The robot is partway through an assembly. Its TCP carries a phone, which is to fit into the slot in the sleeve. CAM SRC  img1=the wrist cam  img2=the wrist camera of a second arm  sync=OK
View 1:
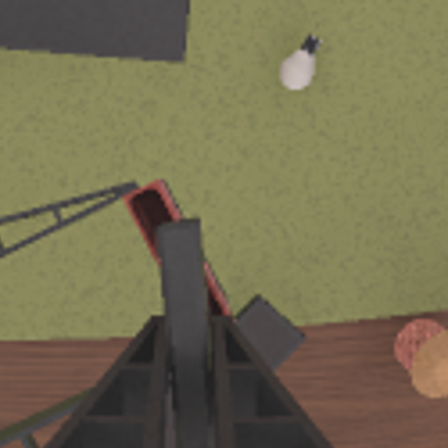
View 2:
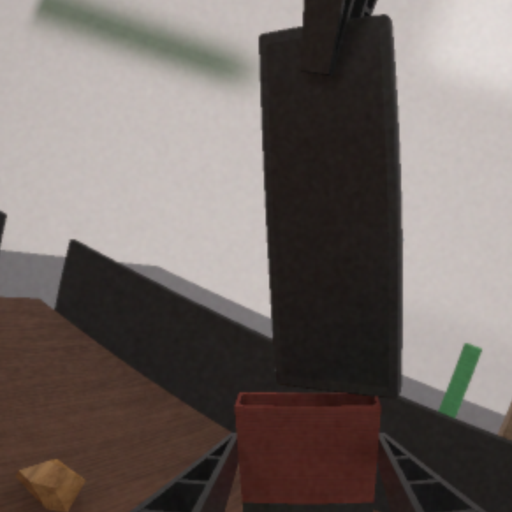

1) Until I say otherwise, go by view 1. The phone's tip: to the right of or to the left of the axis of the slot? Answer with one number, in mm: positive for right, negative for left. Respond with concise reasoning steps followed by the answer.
Leading end at (196, 294), slot at (178, 263)
Gap along the axis ≈ 4.3 mm
Pushed straight in, it lands at (196, 292)
Its miss has a component of 17.3 px right
Scale that way ≈ 3.13 px/mm
Offset = 17.3 / 3.13 = 5.5 mm
=> +5.5
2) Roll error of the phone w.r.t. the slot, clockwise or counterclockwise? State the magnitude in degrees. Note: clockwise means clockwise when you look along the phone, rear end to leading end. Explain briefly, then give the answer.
Across its leading end, its midline runs from (188, 294) to (204, 293)
Matched to the slot, that would run from (189, 297) to (203, 290)
So it's rolled about 22° clockwise
=> clockwise, 22°
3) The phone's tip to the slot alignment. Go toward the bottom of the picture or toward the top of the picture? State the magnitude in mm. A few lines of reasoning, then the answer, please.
Leading end at (196, 294), slot at (178, 263)
Gap along the axis ≈ 4.3 mm
Pushed straight in, it lands at (196, 292)
Its miss has a component of 29.3 px toward the bottom of the picture
Scale that way ≈ 3.05 px/mm
Offset = 29.3 / 3.05 = 9.6 mm
=> up, 9.6 mm
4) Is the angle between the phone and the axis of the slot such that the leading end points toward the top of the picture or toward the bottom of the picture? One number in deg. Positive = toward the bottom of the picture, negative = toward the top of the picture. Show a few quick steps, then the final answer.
Leading end at (196, 294)
50 mm back along its center line: (194, 310)
If it were straight, that would be at (197, 317)
The difference has a component of 7.2 px toward the top of the picture
At about 3.67 px/mm, that's 7.2 / 3.67 = 2.0 mm
Its rear end leans asin(2.0 / 50) = 2° that way, so its leading end points toward the bottom of the picture
=> +2
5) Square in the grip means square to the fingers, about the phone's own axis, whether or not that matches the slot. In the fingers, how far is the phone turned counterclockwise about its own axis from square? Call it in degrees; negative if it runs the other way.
+6
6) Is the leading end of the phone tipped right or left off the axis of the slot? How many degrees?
right, 1°
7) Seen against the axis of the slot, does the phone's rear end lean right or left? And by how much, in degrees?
left, 1°
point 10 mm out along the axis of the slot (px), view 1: (178, 266)
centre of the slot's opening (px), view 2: (307, 400)
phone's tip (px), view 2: (336, 389)
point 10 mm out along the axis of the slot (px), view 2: (307, 376)
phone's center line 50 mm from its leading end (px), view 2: (333, 260)
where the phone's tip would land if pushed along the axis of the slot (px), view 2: (336, 399)
